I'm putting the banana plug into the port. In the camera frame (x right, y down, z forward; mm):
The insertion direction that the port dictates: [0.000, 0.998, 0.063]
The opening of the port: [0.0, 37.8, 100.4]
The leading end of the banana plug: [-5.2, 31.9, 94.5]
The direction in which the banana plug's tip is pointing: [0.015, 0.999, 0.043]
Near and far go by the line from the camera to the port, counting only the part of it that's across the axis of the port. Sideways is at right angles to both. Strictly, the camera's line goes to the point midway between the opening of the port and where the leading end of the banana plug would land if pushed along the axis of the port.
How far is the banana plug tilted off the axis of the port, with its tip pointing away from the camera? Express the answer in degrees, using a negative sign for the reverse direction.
-1
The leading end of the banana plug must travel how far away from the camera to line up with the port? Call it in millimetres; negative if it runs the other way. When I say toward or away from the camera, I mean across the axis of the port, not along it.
5.3
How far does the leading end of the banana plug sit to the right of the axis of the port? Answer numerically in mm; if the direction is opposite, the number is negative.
-5.3
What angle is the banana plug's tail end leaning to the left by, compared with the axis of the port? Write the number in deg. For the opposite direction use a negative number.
1
